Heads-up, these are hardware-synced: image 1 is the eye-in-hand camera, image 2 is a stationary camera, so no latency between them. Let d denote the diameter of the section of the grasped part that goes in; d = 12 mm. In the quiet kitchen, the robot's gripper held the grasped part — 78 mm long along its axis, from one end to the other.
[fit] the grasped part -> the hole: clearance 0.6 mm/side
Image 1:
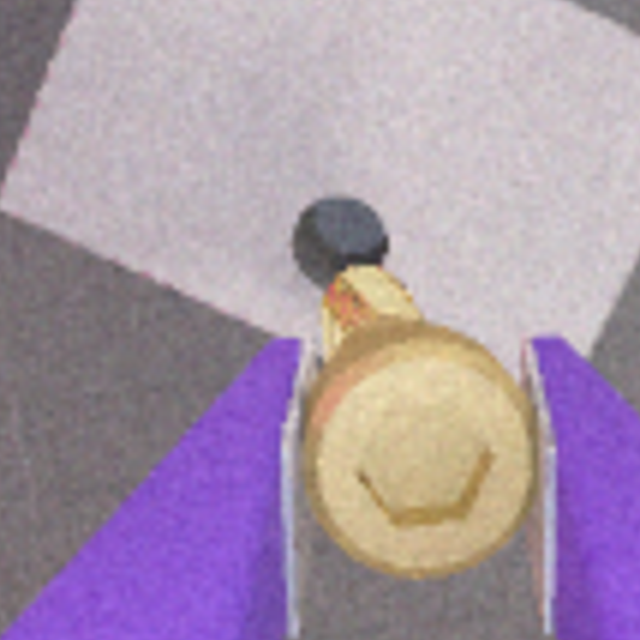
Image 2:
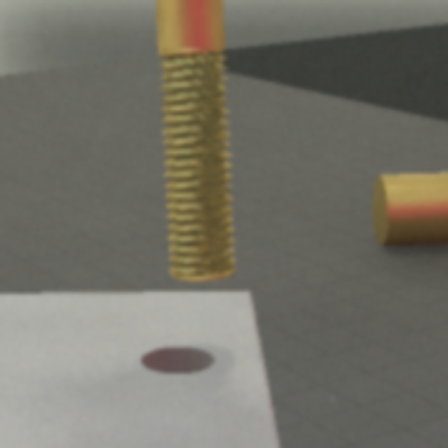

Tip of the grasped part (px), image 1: (365, 311)
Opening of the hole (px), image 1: (339, 243)
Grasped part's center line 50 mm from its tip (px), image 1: (396, 390)
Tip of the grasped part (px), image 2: (202, 273)
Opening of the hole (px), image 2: (177, 359)
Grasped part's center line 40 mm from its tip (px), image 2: (191, 49)
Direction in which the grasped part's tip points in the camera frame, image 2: [0.06, 0.98, 0.20]
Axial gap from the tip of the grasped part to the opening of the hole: 13.9 mm
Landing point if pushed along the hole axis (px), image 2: (203, 346)
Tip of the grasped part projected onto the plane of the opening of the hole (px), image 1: (369, 296)
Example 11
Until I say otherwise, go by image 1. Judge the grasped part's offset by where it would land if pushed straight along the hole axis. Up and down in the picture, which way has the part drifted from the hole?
Down
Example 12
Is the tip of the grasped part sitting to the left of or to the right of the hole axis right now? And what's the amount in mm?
Right, 4.0 mm
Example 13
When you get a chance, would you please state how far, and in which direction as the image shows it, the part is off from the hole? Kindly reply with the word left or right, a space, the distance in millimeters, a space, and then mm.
right 4.0 mm
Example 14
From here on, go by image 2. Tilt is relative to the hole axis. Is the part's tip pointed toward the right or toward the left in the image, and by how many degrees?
Toward the right, 2°
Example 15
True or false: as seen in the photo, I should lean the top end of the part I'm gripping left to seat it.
False
